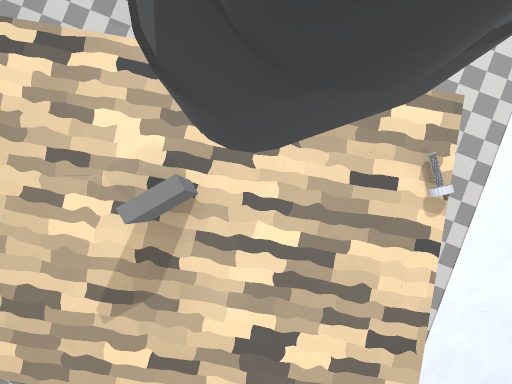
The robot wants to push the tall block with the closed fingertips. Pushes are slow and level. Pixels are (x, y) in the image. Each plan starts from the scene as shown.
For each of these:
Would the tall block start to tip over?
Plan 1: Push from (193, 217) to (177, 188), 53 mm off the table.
Yes
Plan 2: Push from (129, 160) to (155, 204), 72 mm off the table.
Yes
